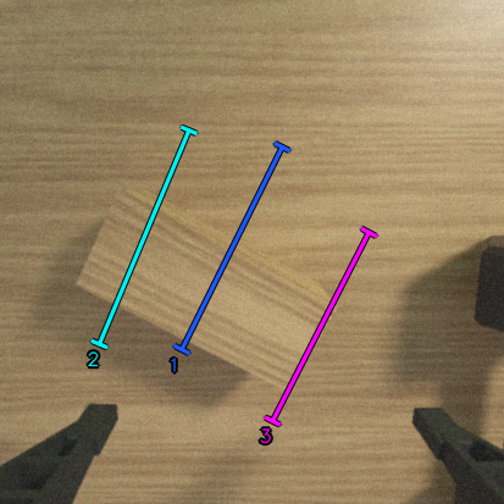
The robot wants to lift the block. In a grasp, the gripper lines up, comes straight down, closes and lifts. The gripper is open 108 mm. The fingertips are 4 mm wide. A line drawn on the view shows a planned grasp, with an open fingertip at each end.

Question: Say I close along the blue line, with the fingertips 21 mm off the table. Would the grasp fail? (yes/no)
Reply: no
